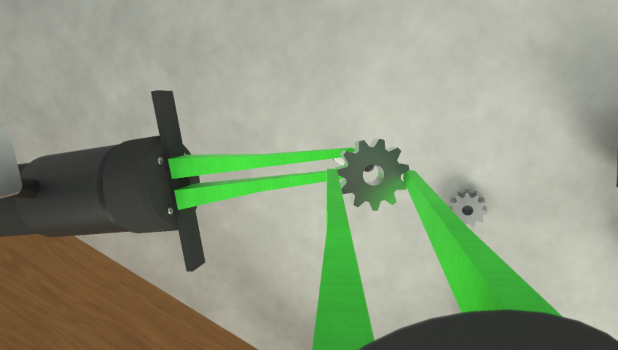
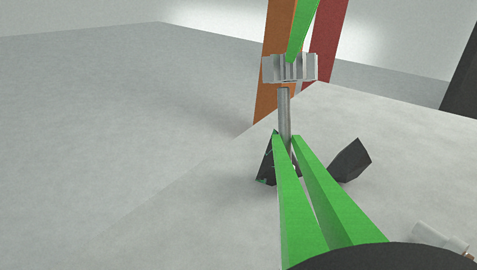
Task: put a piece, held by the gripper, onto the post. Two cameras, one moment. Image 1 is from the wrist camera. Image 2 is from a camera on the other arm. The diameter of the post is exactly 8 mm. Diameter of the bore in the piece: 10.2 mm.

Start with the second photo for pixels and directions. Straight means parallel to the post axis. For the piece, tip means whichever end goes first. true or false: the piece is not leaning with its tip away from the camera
false

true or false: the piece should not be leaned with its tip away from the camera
true

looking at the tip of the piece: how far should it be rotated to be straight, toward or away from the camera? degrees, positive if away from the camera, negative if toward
-2°

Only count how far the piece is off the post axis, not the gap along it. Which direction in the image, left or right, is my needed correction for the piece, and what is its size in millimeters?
Left, 3.9 mm

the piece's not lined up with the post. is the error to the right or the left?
to the right

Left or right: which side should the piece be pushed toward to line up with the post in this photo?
left
